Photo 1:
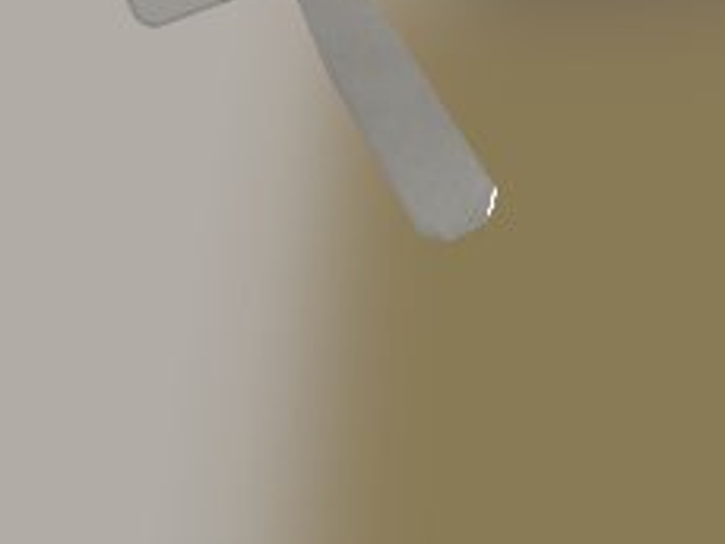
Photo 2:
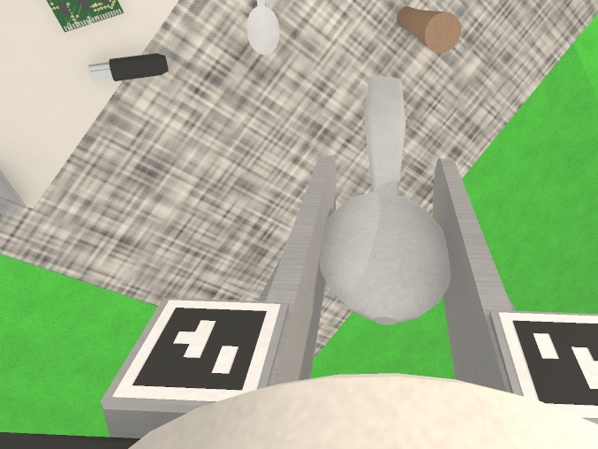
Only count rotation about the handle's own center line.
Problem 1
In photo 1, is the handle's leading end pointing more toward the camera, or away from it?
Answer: toward
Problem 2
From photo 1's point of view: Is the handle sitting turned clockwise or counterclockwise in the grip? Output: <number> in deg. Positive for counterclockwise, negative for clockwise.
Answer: 5
